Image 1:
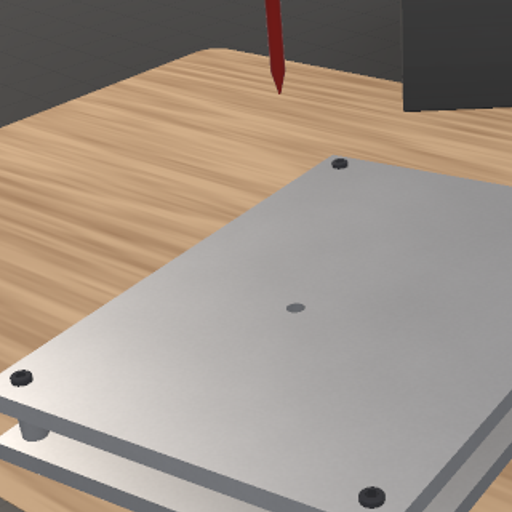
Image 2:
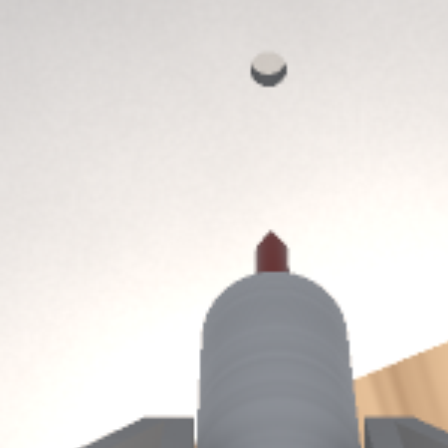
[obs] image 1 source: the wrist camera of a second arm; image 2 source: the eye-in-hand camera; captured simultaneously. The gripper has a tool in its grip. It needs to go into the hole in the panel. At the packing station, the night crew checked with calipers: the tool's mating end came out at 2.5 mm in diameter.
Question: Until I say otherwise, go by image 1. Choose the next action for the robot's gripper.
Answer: It's lined up and straight, so slide it straight in.
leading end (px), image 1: [279, 93]
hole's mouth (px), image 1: [295, 307]
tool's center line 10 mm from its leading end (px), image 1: [274, 32]
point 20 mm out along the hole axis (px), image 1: [287, 209]
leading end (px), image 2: [271, 232]
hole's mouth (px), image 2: [268, 69]
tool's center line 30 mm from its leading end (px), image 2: [277, 422]
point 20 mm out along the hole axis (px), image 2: [271, 138]
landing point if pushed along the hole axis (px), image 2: [265, 71]
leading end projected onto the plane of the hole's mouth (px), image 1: [296, 306]
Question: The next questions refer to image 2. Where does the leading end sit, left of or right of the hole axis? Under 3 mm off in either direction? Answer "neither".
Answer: neither
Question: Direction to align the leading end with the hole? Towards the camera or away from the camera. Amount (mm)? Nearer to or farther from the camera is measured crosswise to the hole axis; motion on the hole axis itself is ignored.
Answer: towards, 0.3 mm
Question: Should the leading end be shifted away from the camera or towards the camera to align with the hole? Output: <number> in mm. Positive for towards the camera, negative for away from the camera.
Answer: 0.3
